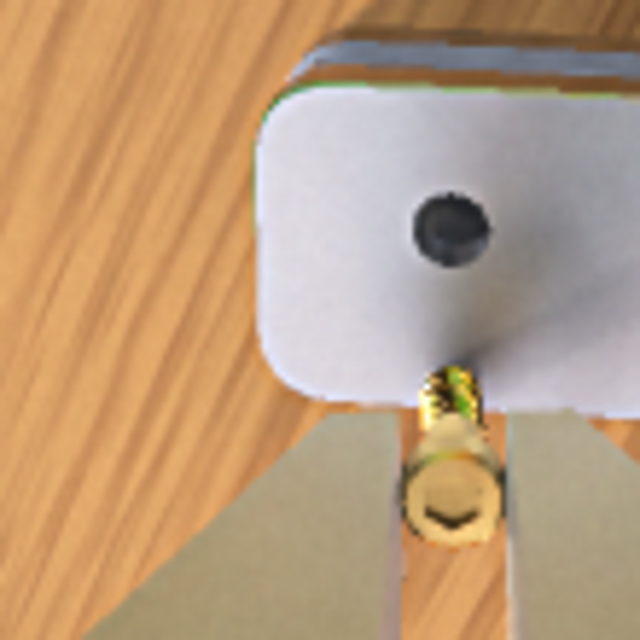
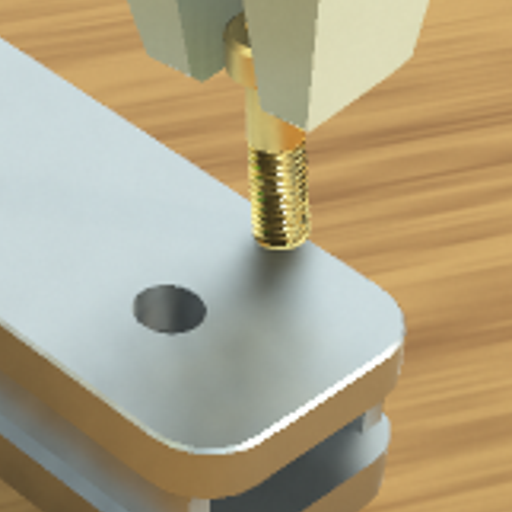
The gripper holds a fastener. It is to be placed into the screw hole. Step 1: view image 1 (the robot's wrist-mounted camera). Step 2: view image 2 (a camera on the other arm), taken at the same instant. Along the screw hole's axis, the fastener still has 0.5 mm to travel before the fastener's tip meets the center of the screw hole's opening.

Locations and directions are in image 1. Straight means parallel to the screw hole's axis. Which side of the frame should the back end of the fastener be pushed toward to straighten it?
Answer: Left
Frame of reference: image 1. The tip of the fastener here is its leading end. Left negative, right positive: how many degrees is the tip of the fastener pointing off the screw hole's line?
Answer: -5°
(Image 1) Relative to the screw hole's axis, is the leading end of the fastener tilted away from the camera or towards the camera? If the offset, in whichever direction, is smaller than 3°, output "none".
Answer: away
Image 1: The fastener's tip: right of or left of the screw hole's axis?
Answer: right
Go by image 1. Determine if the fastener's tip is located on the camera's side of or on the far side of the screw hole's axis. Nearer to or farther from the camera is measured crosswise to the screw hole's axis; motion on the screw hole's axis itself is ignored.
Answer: far side
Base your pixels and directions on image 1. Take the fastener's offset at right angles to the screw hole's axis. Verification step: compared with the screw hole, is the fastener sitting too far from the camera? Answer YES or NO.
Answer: YES
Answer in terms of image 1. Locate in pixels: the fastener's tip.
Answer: x=451, y=393
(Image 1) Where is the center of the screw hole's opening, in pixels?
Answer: x=451, y=230
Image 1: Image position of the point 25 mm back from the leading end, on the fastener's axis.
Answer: x=453, y=502
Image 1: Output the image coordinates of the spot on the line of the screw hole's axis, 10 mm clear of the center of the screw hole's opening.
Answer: x=439, y=270
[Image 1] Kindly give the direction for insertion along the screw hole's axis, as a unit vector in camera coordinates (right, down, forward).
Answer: [0.09, -0.35, 0.93]
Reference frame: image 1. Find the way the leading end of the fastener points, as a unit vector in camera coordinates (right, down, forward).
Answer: [-0.02, -0.29, 0.96]
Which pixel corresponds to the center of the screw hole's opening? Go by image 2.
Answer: x=169, y=309
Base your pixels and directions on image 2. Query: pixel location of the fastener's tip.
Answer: x=281, y=233
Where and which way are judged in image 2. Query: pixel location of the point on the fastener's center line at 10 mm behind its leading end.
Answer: x=277, y=154
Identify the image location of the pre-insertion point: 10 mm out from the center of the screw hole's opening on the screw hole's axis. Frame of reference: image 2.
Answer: x=175, y=230
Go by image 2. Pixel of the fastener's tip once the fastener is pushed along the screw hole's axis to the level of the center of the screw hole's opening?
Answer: x=280, y=237
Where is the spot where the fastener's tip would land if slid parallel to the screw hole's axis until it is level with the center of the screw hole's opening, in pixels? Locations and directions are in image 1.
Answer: x=452, y=391
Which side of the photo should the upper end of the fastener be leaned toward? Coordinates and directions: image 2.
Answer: The right.
